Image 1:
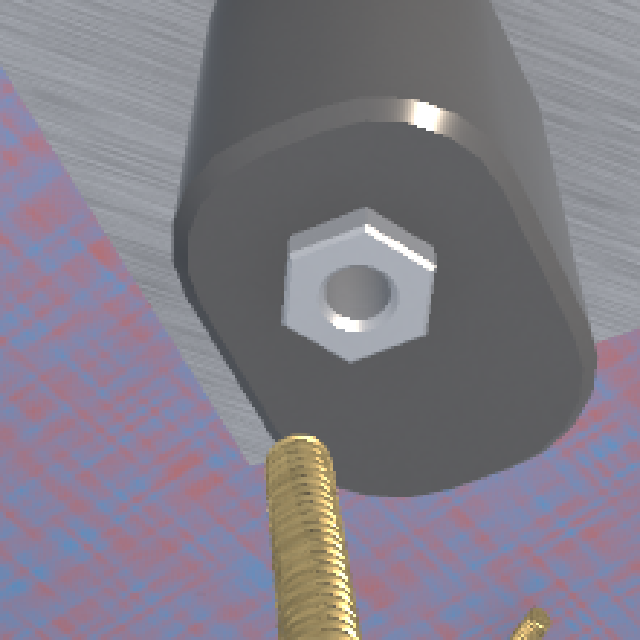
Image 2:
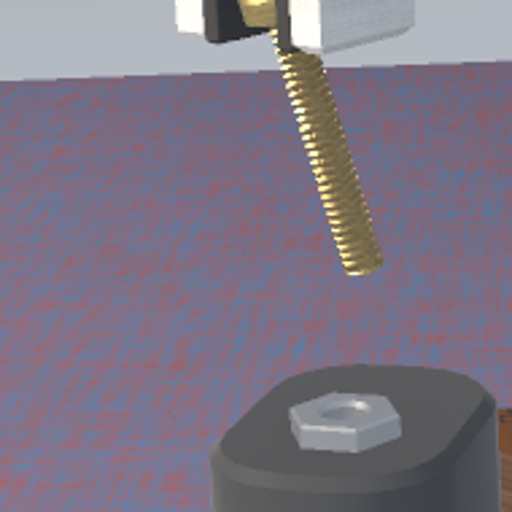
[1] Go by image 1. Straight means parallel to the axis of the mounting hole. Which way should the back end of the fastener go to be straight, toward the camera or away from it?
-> Away from the camera, by 13°.
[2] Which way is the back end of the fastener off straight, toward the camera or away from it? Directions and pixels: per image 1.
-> Toward the camera, by 13°.
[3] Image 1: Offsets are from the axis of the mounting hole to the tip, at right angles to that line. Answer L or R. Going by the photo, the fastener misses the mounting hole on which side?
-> L
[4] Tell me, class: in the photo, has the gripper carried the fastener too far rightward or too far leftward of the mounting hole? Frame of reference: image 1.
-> It has carried it too far leftward.
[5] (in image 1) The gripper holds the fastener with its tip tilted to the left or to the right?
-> The tip is tilted to the left.
